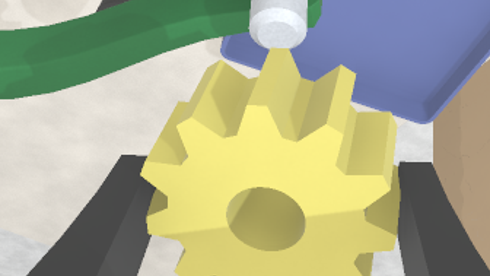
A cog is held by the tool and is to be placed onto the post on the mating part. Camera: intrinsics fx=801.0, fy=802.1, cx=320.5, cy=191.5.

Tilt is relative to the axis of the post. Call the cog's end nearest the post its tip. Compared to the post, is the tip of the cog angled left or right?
Right.
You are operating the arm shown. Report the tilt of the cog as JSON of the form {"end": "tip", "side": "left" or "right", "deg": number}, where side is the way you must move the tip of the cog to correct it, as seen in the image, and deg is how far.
{"end": "tip", "side": "left", "deg": 9}
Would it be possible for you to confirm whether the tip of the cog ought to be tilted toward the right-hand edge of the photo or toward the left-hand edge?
It ought to be tilted toward the left-hand edge.
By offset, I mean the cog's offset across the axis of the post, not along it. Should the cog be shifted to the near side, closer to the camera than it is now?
Yes
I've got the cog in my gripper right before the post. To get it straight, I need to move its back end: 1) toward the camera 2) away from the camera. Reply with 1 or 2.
2
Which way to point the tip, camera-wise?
Toward the camera.
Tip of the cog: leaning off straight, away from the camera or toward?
Away
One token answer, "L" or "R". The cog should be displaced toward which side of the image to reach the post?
L
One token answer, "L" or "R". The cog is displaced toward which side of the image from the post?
R
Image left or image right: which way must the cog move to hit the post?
Image left
